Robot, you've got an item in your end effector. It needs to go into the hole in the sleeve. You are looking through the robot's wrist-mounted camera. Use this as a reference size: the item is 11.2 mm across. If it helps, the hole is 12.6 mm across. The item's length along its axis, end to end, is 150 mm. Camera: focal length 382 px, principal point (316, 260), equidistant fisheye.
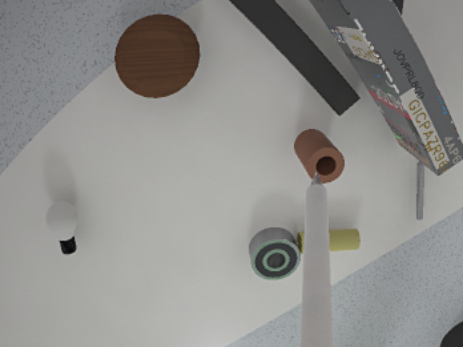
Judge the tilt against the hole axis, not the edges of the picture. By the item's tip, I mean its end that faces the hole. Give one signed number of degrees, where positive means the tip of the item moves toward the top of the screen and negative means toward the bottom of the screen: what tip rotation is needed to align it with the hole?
-5

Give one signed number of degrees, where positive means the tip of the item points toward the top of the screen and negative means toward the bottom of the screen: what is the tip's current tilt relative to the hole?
5

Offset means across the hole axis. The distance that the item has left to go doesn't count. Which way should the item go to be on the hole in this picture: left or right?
right

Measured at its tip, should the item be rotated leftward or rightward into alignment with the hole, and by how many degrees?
Leftward, 15°
